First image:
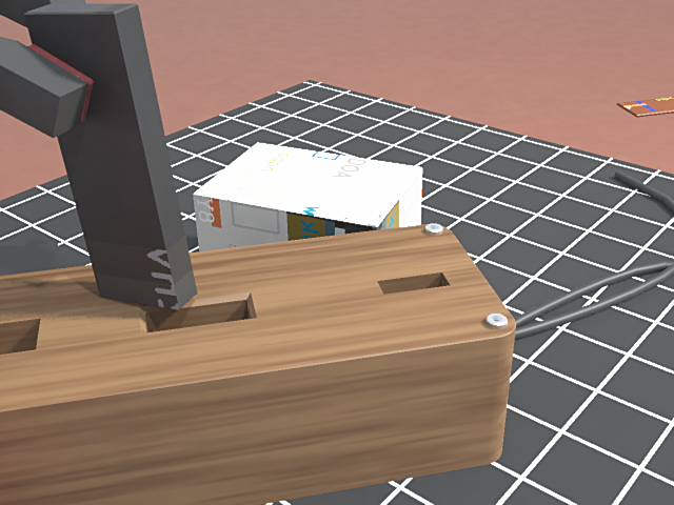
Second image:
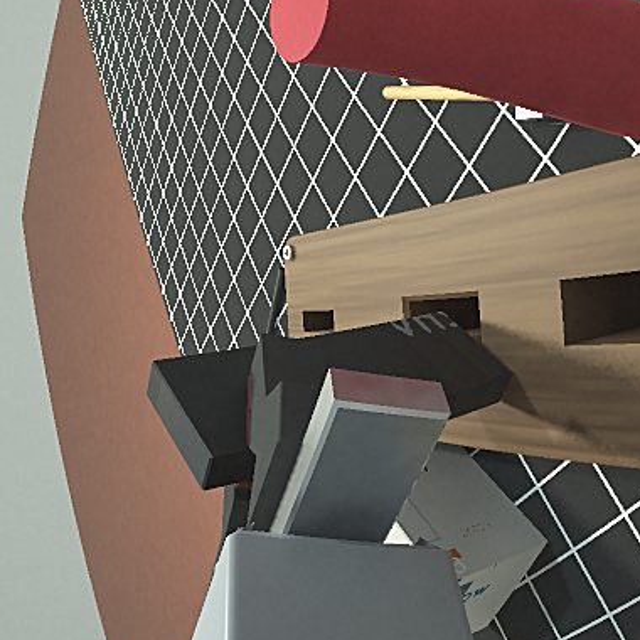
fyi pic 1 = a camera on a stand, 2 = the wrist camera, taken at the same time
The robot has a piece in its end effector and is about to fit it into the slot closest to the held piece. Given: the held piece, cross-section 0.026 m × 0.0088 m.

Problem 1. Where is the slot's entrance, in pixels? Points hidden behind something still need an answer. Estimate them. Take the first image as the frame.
(197, 312)
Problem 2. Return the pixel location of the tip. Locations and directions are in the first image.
(148, 296)
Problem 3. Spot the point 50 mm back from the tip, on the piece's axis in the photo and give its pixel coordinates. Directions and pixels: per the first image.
(106, 120)
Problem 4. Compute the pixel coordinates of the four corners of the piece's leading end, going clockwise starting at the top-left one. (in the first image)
(102, 297), (120, 283), (195, 294), (179, 310)
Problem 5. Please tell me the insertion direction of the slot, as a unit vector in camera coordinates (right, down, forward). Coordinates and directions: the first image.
[0.02, 0.87, 0.50]
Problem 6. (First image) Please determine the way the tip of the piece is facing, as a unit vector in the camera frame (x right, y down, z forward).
[0.10, 0.88, 0.47]
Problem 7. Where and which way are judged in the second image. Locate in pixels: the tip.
(471, 355)
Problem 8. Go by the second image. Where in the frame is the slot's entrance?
(439, 318)
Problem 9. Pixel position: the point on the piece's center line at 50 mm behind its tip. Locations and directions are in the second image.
(300, 398)
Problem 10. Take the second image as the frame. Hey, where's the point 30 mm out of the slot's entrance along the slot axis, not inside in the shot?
(341, 330)
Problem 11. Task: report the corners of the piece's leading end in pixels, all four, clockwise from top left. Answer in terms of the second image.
(443, 313), (512, 373), (499, 399), (433, 338)
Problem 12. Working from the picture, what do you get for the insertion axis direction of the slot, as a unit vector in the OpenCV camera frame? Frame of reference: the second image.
[0.89, 0.04, 0.46]
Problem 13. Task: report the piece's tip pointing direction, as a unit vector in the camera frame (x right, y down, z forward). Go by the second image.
[0.85, 0.01, 0.53]
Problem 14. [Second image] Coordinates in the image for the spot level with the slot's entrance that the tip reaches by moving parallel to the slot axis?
(475, 354)
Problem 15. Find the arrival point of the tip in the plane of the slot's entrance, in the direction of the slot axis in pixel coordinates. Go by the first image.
(149, 300)
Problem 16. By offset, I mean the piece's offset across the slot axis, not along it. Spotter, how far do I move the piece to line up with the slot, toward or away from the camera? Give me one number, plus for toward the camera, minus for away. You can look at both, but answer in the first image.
+9.3 mm
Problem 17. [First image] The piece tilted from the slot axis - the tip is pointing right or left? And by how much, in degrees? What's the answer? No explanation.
Right, 4°
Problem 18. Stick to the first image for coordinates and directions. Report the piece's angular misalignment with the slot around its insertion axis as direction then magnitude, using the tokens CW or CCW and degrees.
CW 36
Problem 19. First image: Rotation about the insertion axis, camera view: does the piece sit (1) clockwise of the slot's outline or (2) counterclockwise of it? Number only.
1
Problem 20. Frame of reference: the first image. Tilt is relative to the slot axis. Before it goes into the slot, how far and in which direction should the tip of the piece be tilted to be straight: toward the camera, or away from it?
3° away from the camera
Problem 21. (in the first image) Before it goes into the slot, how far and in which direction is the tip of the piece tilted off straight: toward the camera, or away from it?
3° toward the camera
